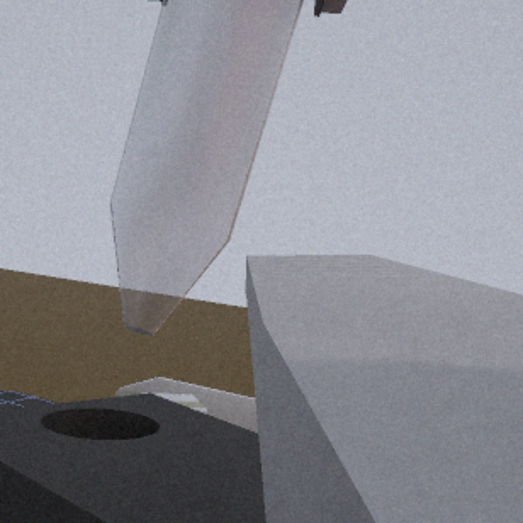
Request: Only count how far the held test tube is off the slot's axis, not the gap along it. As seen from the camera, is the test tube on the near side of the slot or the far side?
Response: near
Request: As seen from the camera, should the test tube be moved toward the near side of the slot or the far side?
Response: far
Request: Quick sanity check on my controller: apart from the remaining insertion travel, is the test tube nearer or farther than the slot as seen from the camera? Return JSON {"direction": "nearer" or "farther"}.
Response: {"direction": "nearer"}
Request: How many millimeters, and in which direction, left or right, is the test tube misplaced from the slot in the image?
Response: 7.6 mm, right
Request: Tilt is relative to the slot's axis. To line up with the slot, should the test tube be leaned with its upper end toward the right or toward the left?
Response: Its upper end should be leaned toward the left.
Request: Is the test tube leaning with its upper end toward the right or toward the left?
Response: Its upper end is leaning toward the right.
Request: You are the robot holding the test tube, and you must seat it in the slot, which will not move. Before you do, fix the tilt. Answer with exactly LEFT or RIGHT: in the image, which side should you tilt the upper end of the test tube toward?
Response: LEFT
